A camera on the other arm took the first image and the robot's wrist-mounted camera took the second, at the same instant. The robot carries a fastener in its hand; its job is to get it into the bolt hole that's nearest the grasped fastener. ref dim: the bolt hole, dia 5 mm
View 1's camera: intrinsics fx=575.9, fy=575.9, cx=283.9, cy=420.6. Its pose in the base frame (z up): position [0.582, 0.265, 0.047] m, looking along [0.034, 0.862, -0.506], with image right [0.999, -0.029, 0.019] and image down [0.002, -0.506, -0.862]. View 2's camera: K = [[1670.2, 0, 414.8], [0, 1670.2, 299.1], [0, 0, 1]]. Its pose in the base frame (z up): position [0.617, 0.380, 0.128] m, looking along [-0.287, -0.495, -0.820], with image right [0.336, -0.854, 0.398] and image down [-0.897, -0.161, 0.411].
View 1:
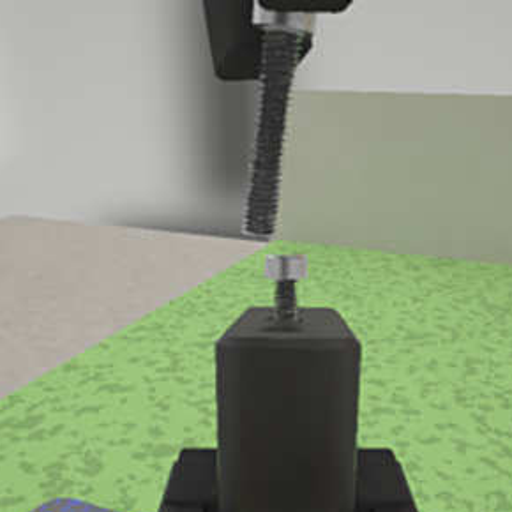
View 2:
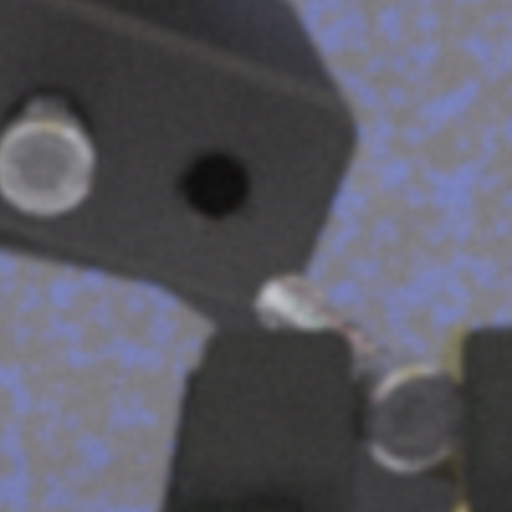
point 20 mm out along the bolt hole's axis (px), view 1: [285, 159]
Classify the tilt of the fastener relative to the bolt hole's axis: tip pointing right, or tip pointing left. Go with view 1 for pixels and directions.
left
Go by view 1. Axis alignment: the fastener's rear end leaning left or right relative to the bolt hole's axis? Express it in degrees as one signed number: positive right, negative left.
7.5
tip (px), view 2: [285, 303]
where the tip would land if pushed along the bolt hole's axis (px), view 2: [269, 247]
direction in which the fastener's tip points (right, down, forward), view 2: [-0.39, -0.28, 0.87]
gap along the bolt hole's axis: 11 mm
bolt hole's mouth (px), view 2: [217, 190]
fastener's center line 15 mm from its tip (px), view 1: [277, 83]
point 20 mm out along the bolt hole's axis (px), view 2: [238, 287]
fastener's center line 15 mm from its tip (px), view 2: [367, 374]
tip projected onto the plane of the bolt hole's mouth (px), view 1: [258, 334]
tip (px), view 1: [258, 234]
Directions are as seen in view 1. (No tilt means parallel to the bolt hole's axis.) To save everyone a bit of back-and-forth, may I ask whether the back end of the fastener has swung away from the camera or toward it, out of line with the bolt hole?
Toward
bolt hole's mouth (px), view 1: [283, 329]
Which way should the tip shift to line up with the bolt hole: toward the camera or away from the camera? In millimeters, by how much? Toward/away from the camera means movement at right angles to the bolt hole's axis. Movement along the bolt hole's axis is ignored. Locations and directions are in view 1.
away, 5 mm
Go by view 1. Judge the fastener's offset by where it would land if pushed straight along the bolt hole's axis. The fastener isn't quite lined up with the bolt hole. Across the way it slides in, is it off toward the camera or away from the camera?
toward
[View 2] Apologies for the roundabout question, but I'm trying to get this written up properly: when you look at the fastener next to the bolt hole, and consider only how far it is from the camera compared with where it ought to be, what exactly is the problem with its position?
It's too far from the camera
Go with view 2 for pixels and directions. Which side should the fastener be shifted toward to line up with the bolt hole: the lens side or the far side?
the lens side
